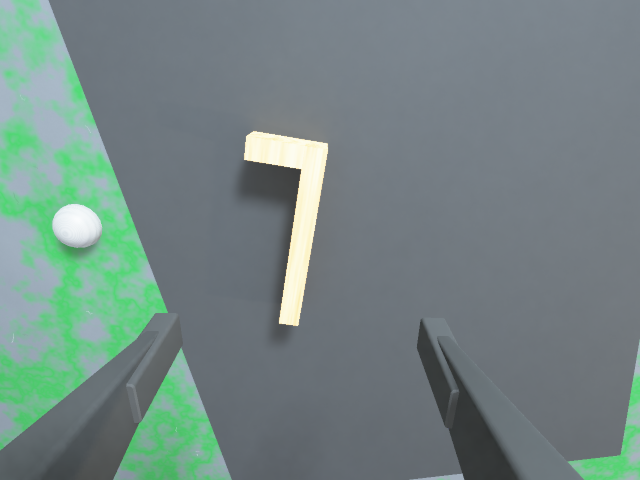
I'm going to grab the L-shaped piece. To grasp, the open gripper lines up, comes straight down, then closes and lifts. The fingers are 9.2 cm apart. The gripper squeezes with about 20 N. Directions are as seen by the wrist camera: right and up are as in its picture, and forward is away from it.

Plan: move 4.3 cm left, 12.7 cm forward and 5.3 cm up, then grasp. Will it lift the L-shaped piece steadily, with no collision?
No.

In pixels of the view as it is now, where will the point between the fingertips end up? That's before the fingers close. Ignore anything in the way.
(248, 215)

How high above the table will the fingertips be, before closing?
0.7 cm
